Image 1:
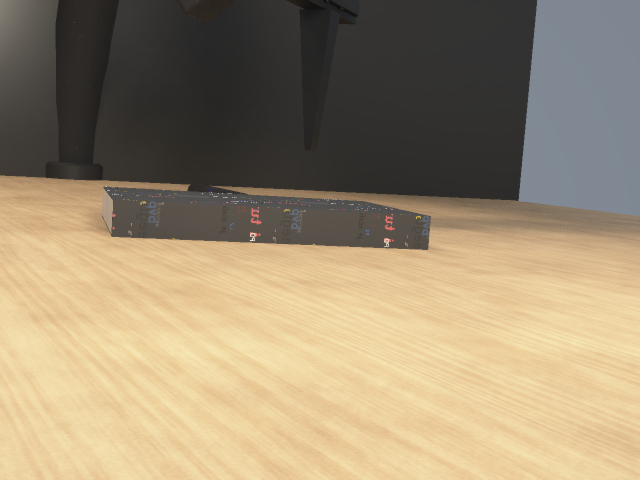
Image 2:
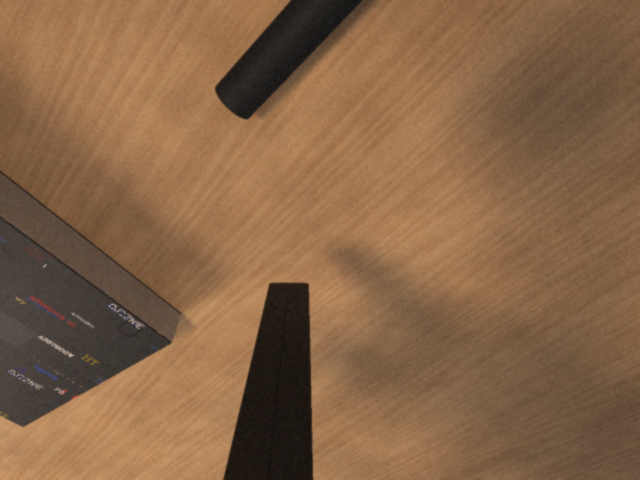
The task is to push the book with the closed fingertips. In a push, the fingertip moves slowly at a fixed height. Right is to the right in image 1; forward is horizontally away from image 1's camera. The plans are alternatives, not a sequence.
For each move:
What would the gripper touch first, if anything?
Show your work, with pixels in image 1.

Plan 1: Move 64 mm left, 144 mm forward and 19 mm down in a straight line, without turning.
Path of the gripper's tip: (310, 151) to (246, 165)
Height above the table: 55 mm to 36 mm
Nothing is in the way.
Answer: Nothing

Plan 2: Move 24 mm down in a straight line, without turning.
Path of the gripper's tip: (310, 151) to (308, 179)
Height above the table: 55 mm to 31 mm
Nothing is in the way.
Answer: Nothing

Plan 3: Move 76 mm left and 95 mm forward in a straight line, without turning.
Path of the gripper's tip: (310, 151) to (230, 145)
Height above the table: 55 mm to 55 mm
Nothing is in the way.
Answer: Nothing
